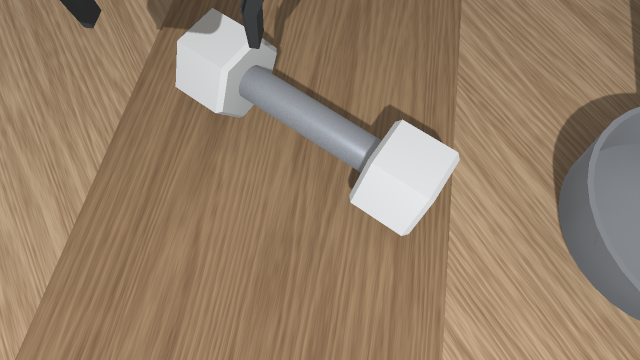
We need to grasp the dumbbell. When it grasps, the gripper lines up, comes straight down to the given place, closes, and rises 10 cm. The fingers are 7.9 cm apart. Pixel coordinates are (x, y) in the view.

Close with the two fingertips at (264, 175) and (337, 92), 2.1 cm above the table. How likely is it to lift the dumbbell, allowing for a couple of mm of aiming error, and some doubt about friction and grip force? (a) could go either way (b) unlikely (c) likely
c
